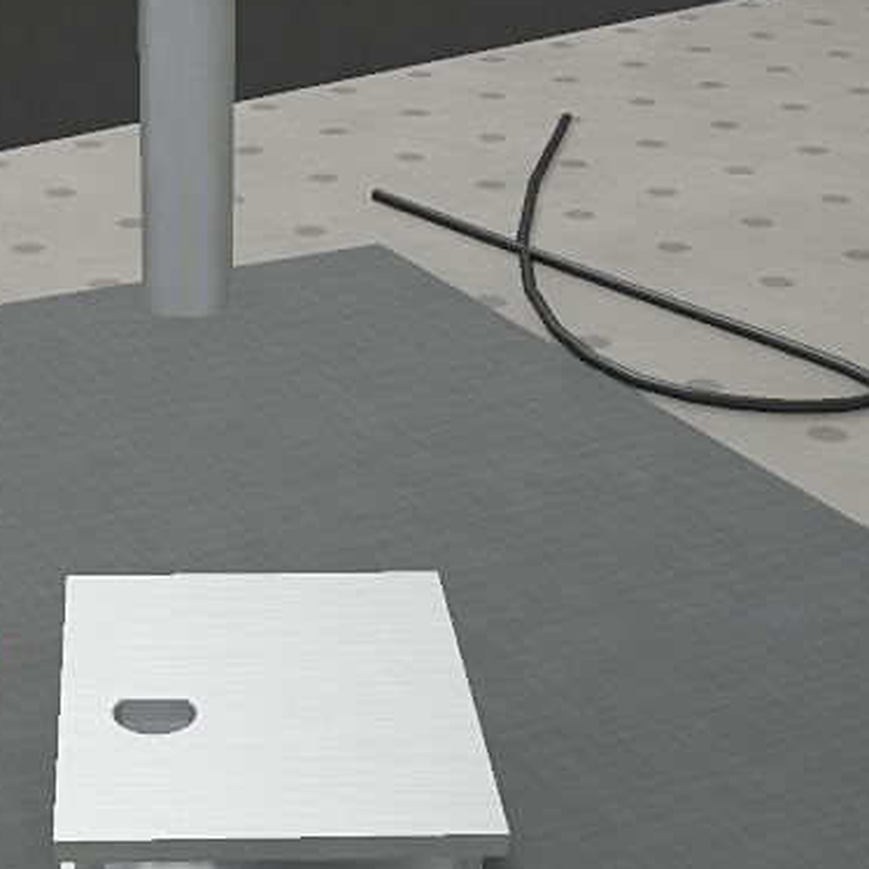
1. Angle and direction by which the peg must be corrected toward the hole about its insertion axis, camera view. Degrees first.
9° clockwise

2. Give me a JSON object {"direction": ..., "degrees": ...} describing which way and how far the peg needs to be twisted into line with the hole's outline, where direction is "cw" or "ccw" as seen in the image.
{"direction": "cw", "degrees": 9}

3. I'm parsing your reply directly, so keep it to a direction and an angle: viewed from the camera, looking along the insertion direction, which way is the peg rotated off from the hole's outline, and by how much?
counterclockwise 9°

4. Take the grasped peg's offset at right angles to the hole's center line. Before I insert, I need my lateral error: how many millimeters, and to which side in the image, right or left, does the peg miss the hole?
5.6 mm, right

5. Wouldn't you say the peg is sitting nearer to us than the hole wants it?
Yes

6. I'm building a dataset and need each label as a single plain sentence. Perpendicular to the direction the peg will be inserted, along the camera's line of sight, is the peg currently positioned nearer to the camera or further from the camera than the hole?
It is positioned nearer to the camera.
